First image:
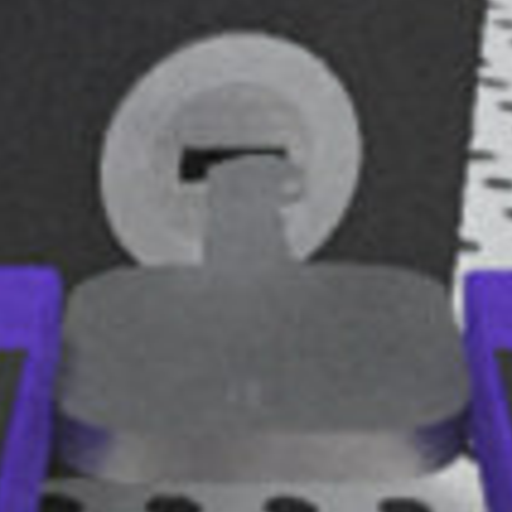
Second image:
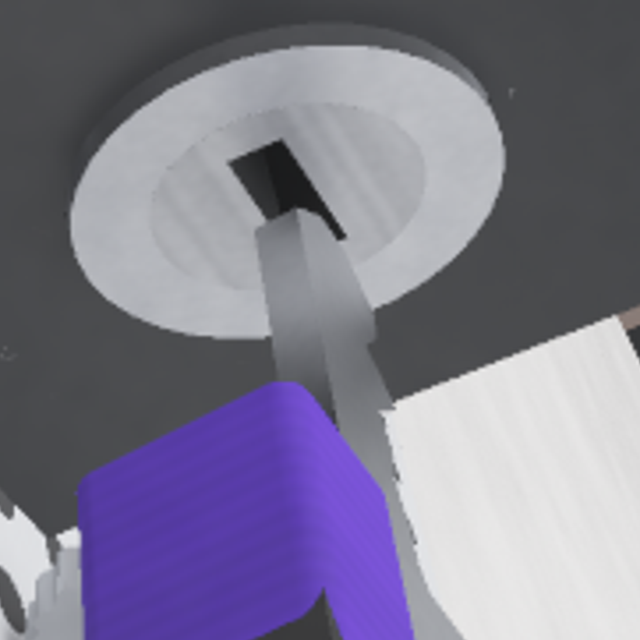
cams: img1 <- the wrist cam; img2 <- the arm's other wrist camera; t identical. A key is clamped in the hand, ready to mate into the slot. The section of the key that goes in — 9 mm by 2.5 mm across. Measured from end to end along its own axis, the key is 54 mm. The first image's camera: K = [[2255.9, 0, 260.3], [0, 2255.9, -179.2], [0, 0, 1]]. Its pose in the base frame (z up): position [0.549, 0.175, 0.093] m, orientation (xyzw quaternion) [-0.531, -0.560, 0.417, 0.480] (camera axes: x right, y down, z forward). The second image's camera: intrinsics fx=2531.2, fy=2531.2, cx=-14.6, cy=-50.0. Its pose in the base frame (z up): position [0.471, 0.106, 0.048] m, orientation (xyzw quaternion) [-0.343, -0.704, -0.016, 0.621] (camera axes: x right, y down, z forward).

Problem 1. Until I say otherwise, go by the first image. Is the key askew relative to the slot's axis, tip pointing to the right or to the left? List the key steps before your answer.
Tip at [260, 169]
50 mm back along its center line: [260, 430]
If it were straight, that would be at [474, 438]
The difference has a component of 205.5 px to the left
At about 14.6 px/mm, that's 205.5 / 14.6 = 14.1 mm
Its tail end leans asin(14.1 / 50) = 16° that way, so its tip points to the right
Final answer: right
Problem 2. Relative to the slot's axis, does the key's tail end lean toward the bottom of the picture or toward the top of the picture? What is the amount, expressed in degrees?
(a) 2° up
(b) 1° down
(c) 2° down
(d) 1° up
a
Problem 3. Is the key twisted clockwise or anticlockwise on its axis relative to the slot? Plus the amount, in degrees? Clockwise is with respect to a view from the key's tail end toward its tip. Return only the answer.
anticlockwise, 5°
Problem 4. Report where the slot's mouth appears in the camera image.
[232, 164]
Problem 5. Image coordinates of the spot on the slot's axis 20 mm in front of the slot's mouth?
[301, 253]
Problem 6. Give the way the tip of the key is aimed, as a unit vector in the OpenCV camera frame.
[0.00, -0.19, 0.98]
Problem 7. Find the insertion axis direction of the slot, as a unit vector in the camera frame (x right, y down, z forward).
[-0.28, -0.21, 0.94]
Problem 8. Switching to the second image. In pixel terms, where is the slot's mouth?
[288, 200]
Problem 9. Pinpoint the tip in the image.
[311, 244]
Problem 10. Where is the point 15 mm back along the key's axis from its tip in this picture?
[347, 426]
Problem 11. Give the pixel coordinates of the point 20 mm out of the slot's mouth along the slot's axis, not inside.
[377, 517]
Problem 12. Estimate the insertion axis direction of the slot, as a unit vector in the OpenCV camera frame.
[-0.13, -0.68, 0.72]
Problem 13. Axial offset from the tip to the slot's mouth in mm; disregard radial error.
1.7 mm
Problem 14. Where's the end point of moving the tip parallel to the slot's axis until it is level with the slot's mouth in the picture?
[304, 219]
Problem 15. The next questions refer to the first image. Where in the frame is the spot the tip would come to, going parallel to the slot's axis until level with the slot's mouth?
[255, 162]
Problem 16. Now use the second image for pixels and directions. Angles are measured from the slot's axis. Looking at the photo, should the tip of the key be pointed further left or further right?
It should be pointed further left.
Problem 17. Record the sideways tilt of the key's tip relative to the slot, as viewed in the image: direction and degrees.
Right, 3°
